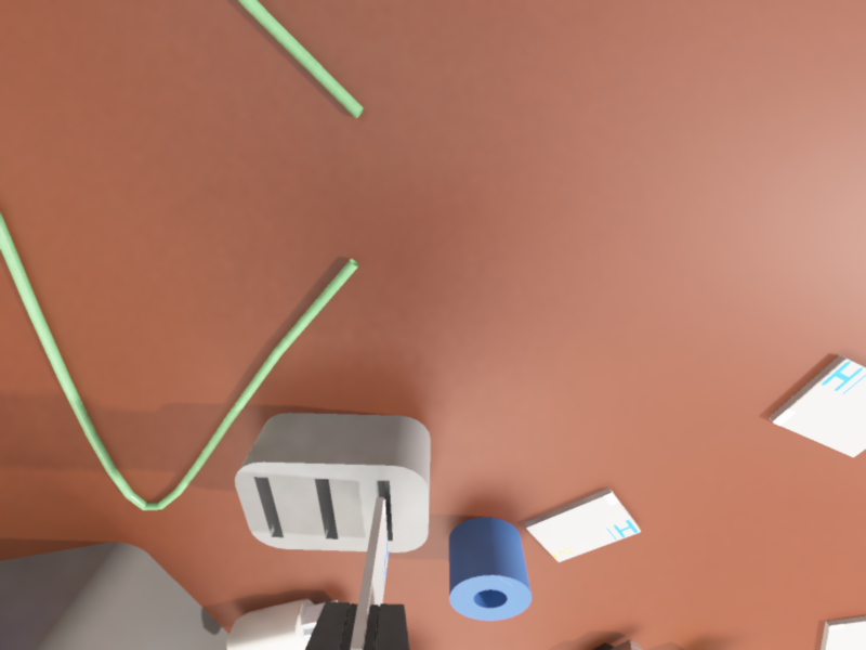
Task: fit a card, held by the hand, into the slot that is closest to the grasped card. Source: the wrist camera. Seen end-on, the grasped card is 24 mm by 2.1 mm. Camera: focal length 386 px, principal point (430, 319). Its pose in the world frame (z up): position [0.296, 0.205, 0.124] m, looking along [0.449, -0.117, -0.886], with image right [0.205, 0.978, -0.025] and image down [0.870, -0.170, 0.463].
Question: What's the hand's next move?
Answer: It's lined up and straight, so push it straight in.
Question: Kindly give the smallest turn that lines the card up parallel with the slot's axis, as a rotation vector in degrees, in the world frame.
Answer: [0, 0, 0]
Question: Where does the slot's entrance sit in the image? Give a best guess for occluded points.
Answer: (384, 512)
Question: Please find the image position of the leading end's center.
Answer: (382, 526)
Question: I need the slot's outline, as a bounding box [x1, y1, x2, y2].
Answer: [375, 480, 393, 541]
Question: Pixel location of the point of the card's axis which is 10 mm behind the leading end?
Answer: (377, 564)
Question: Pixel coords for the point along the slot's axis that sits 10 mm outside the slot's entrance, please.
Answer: (379, 547)
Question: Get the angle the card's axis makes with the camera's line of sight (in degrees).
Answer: 57
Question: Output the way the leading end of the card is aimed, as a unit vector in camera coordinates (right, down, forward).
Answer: [0.03, -0.47, 0.88]
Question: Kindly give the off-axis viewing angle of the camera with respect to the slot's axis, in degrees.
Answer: 55
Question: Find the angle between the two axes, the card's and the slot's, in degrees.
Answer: 0
